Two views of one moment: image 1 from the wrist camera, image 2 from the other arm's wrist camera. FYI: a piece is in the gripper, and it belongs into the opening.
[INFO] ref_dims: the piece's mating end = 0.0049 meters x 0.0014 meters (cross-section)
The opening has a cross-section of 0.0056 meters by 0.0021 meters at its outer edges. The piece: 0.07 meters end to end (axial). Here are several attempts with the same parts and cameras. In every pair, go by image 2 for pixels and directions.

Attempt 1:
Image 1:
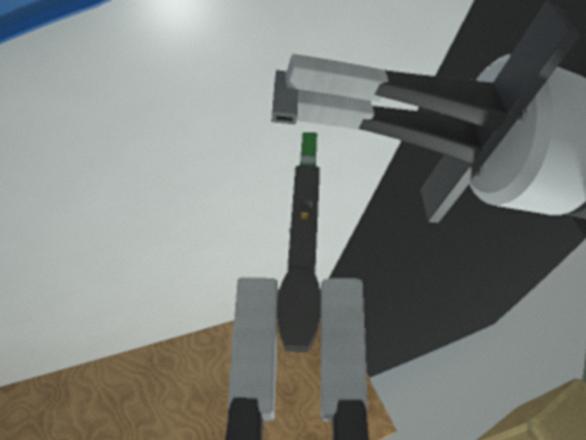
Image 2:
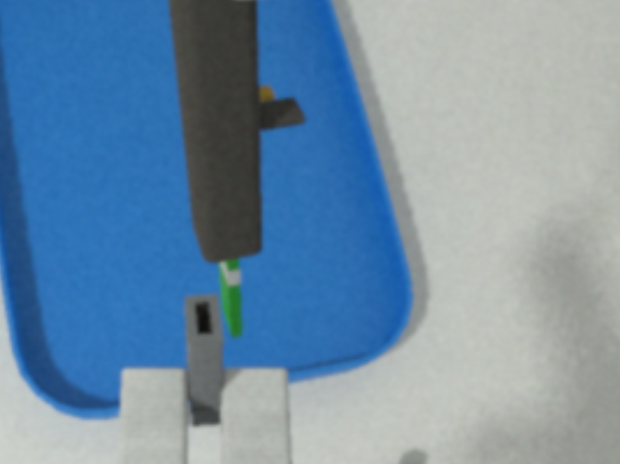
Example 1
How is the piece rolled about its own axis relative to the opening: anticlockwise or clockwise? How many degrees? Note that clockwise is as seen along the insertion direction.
Anticlockwise, 8°
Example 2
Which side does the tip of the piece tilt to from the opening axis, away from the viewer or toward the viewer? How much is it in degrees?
Toward, 2°
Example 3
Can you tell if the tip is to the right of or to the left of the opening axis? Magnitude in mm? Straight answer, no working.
Right, 3.8 mm
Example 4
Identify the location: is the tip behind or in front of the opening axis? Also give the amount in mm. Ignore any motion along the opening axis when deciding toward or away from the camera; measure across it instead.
In front, 7.6 mm

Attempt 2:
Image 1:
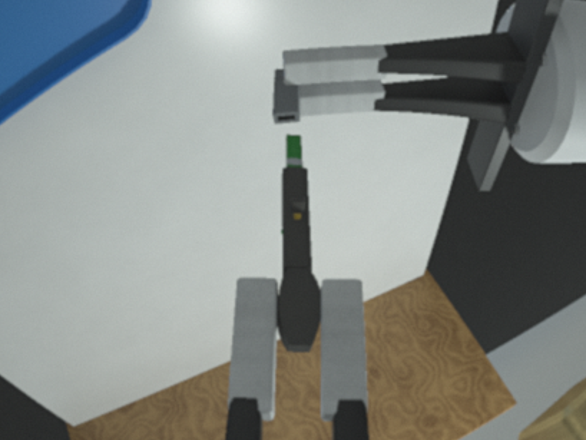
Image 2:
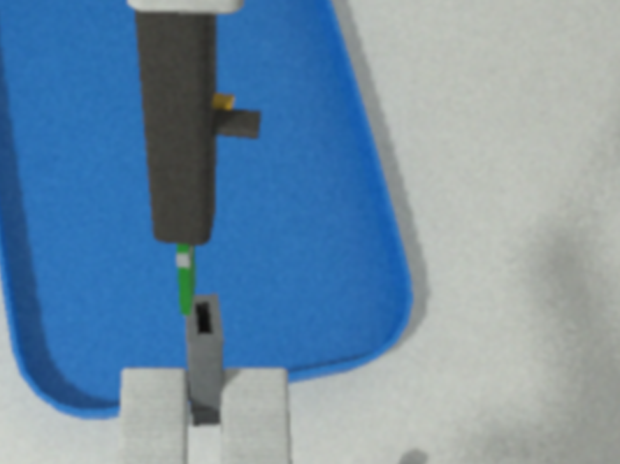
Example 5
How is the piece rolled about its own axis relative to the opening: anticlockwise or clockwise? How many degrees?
Clockwise, 13°
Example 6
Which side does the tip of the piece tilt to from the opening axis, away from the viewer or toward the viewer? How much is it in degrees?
Away, 1°
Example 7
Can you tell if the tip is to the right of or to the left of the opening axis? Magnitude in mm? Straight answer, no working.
Left, 2.0 mm
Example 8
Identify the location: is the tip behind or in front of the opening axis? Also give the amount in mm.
In front, 2.2 mm

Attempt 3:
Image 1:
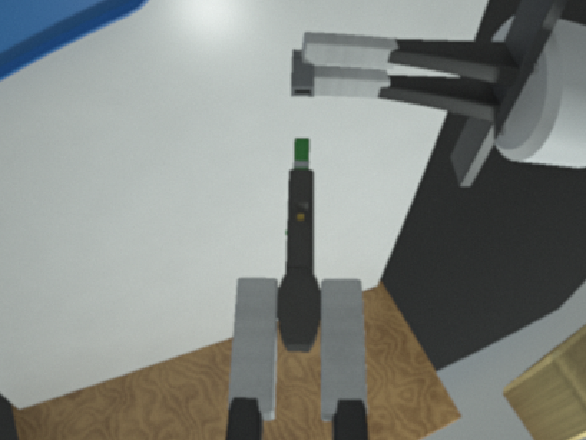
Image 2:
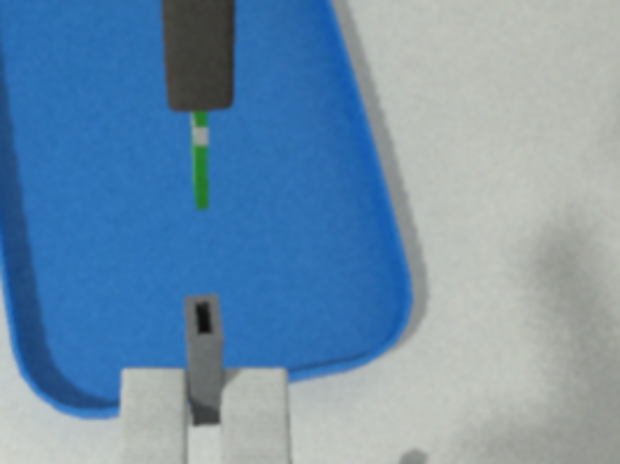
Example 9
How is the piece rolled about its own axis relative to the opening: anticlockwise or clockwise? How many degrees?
0°
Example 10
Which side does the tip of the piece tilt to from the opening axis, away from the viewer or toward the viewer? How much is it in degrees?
0°
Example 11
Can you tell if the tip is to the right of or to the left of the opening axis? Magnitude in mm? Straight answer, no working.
Left, 0.1 mm
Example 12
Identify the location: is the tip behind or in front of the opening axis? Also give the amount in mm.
In front, 0.1 mm

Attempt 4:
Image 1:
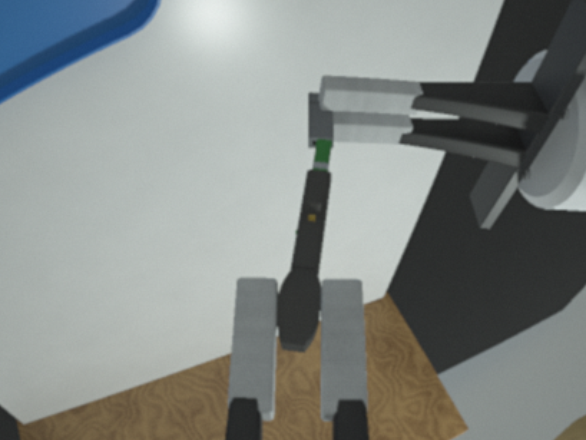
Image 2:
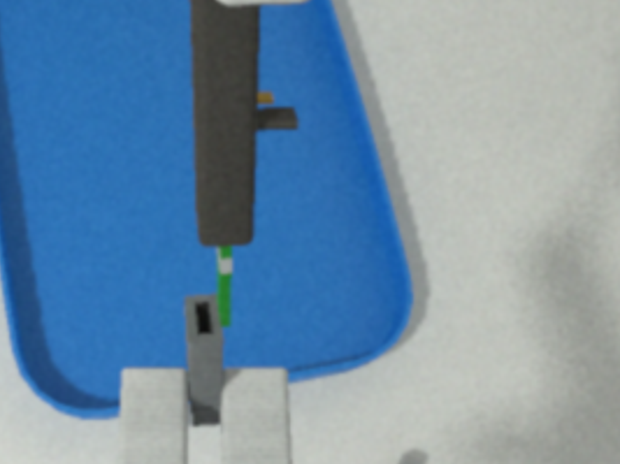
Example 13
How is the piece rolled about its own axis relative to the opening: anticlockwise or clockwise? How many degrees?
0°
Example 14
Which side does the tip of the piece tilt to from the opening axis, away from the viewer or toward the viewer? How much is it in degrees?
Toward, 7°
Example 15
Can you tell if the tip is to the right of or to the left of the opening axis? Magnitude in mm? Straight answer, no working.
Right, 2.8 mm
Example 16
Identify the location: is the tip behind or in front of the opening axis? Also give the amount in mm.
In front, 0.8 mm

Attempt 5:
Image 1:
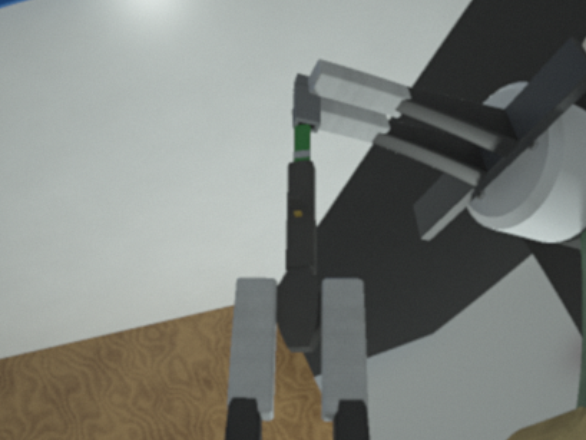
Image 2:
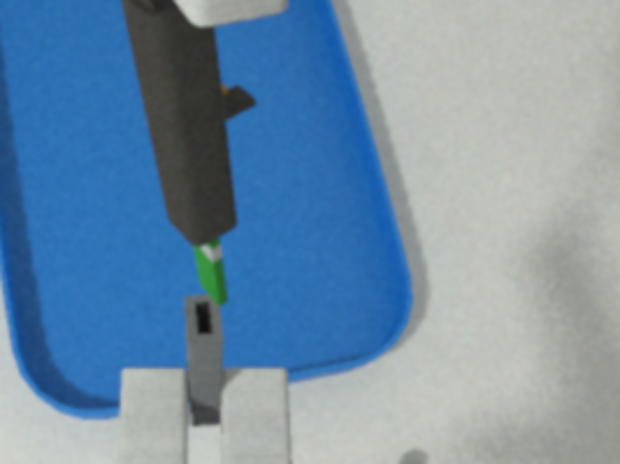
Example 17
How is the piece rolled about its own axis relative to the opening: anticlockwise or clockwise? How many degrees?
Anticlockwise, 29°
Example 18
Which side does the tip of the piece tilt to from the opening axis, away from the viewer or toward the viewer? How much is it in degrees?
Away, 2°
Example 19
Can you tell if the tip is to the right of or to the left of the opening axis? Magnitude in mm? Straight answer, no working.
Right, 1.5 mm
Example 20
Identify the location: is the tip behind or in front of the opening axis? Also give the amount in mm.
Behind, 2.0 mm

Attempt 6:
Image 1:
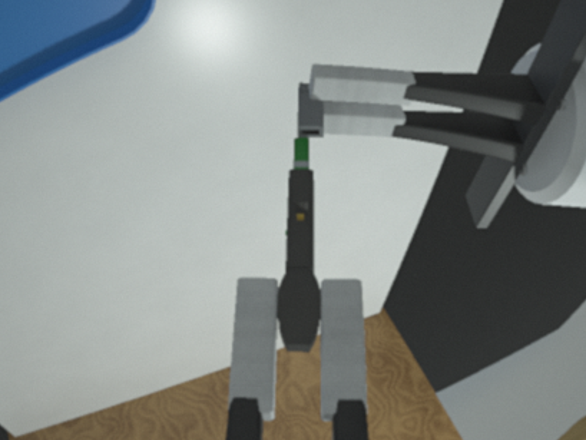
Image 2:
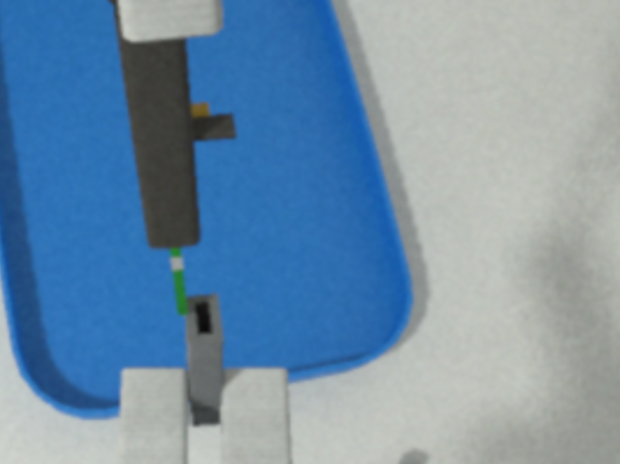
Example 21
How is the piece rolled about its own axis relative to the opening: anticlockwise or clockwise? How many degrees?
0°
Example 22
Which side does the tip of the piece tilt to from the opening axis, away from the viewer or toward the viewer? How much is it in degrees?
0°
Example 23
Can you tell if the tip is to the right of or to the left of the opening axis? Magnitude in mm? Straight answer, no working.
Left, 3.0 mm
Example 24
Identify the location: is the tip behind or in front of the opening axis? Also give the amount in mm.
Behind, 2.5 mm
